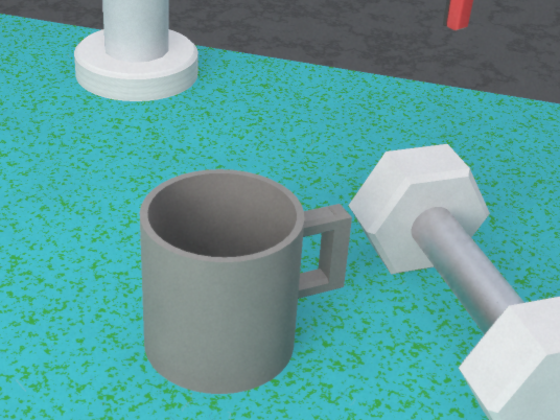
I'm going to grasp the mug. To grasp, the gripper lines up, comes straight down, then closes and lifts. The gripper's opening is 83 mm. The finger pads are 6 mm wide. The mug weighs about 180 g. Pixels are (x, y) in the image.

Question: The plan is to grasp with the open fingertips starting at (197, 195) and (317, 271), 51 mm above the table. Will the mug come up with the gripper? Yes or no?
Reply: Yes
